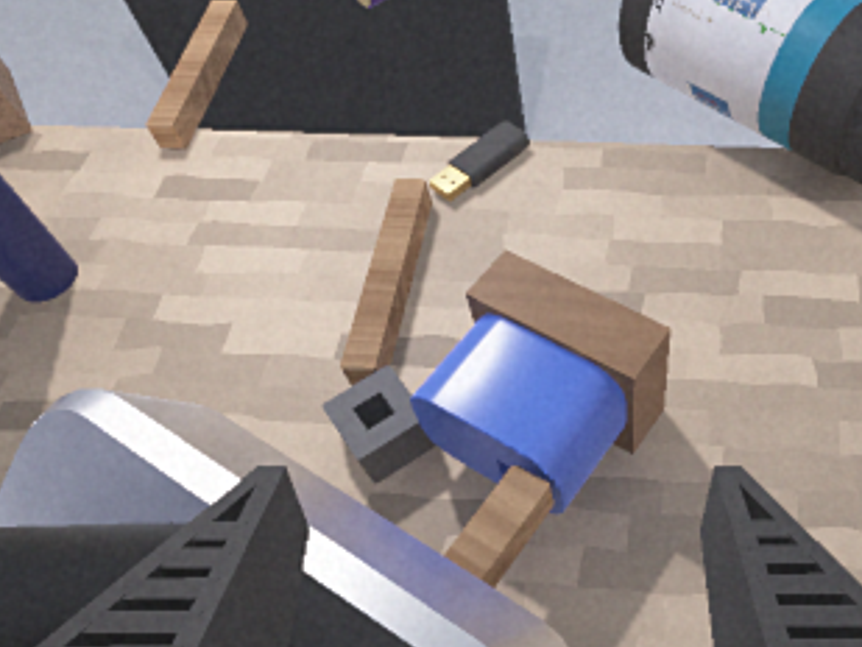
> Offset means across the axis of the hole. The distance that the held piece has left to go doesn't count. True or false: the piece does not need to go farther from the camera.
False
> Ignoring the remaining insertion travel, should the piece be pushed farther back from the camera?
Yes.
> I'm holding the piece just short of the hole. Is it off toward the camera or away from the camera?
It's off toward the camera.
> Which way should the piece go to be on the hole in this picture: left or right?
left
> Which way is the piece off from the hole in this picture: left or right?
right
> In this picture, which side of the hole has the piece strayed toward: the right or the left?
It has strayed toward the right.
